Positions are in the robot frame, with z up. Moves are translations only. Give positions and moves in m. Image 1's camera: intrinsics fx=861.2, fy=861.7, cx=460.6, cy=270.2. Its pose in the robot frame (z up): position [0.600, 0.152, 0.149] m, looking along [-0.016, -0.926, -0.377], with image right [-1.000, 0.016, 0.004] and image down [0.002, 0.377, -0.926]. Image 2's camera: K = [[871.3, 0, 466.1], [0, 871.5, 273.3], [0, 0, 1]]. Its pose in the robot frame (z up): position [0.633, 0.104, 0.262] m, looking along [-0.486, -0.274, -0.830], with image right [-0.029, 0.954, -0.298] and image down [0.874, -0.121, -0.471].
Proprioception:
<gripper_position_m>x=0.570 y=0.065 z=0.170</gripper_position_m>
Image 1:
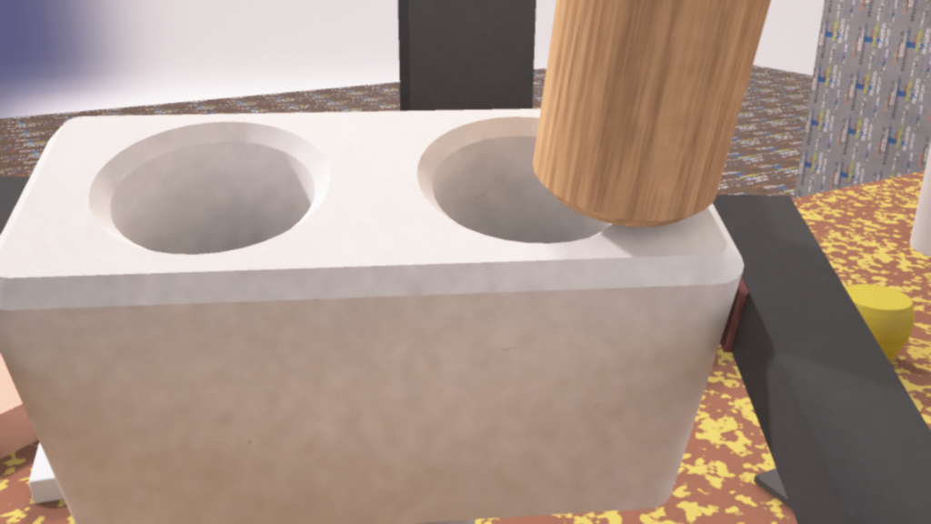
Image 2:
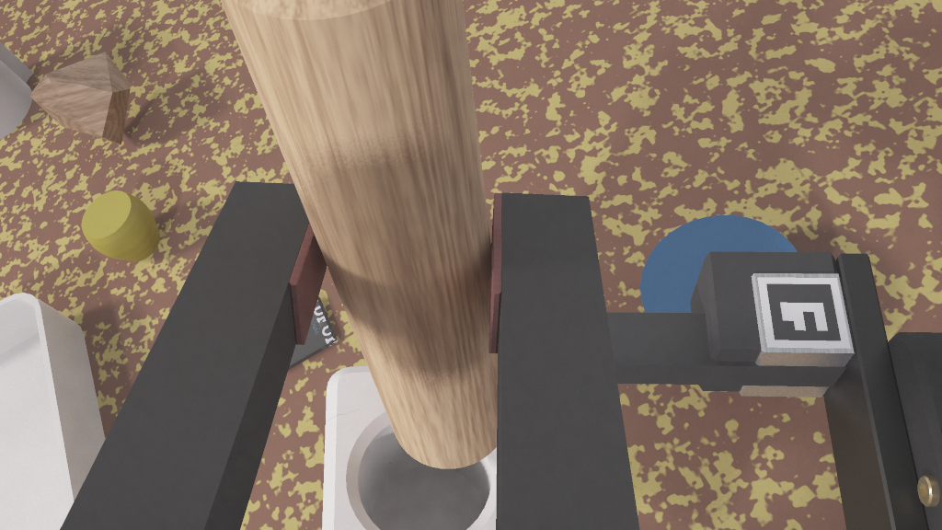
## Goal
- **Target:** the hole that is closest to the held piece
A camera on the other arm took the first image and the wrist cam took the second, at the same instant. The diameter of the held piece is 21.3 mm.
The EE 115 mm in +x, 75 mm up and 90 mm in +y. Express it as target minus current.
x=0.115 y=0.090 z=0.075
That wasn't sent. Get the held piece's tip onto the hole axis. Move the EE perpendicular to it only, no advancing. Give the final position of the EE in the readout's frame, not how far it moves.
x=0.580 y=0.061 z=0.172
